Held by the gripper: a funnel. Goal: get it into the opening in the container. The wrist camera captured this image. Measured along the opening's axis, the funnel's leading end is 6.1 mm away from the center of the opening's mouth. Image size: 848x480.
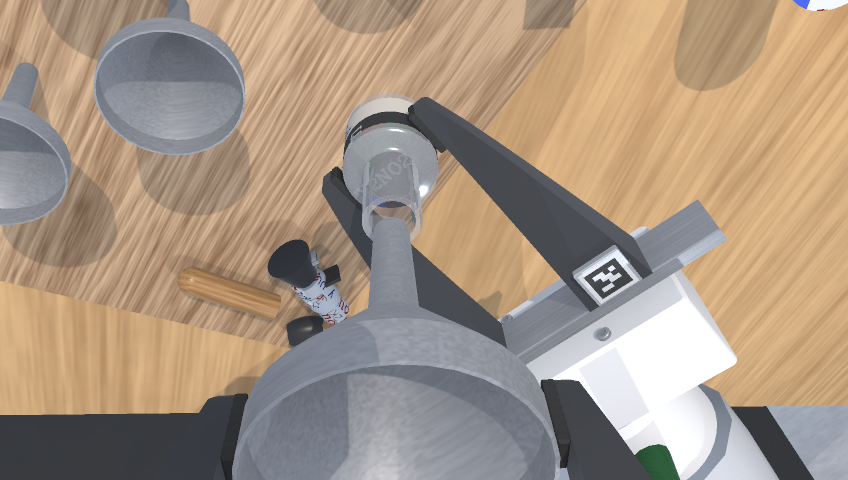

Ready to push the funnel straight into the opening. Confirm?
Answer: Yes. It's lined up and straight, so guide it straight in.

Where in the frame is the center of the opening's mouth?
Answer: [392, 221]

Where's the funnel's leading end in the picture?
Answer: [391, 232]

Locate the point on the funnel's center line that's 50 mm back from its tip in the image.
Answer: [395, 364]

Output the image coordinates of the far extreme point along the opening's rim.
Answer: [392, 241]

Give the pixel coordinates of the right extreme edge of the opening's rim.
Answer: [415, 220]

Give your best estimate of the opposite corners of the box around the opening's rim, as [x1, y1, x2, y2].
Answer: [368, 201, 415, 241]

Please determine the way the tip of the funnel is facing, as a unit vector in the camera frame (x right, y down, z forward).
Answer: [-0.05, -0.55, 0.84]

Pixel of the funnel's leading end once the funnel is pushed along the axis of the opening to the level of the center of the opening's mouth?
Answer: [391, 220]
